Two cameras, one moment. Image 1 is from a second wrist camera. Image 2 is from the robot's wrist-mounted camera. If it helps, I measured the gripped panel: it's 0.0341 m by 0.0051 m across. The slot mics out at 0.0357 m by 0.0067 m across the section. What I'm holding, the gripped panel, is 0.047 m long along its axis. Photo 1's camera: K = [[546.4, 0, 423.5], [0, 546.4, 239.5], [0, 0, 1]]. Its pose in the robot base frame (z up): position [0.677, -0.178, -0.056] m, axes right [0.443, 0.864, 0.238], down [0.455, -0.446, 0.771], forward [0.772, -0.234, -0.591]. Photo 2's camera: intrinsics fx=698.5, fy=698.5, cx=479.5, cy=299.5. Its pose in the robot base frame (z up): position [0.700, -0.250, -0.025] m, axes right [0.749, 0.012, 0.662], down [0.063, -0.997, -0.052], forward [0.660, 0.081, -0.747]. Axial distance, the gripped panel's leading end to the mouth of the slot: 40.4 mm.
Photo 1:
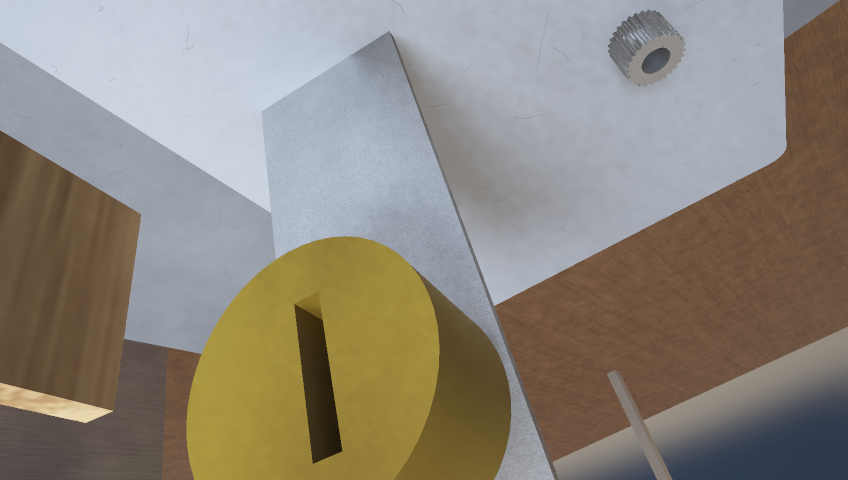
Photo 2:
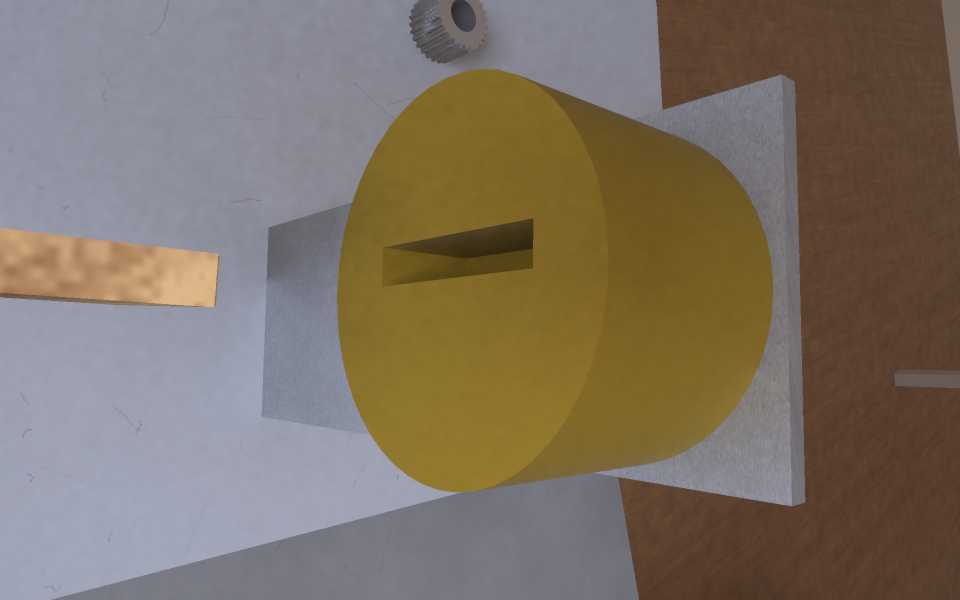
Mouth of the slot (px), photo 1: [315, 370]
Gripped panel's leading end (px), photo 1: [117, 307]
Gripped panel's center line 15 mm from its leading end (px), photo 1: [18, 265]
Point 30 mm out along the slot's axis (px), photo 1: [205, 319]
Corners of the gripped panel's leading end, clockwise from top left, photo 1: [119, 226], [142, 214], [114, 411], [87, 423]
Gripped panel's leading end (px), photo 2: [161, 283]
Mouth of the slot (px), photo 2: [448, 256]
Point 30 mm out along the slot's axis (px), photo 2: [257, 231]
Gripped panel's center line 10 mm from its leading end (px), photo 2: [60, 275]
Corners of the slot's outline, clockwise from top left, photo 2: [382, 247], [533, 218], [533, 268], [381, 286]
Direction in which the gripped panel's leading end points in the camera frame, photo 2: [0.75, 0.07, 0.66]
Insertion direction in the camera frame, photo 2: [0.75, 0.06, 0.66]
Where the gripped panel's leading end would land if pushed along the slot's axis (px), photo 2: [441, 304]
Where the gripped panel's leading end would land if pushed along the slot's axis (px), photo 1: [286, 376]

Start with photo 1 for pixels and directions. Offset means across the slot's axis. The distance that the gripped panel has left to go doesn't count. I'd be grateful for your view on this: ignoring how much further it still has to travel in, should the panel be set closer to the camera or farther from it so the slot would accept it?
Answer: closer

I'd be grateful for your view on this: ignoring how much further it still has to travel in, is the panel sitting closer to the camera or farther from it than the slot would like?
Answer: farther

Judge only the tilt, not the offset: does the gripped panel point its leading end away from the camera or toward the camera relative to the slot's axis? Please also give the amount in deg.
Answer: Away, 0.5°

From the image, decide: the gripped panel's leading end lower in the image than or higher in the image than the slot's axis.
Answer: Lower

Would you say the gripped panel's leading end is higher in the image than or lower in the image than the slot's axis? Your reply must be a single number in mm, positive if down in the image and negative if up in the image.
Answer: 3.5

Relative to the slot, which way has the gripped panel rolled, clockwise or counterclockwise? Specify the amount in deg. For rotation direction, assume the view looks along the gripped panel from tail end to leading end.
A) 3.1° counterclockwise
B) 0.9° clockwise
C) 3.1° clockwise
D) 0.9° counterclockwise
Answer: C

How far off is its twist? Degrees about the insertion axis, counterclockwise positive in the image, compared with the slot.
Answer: -3.1
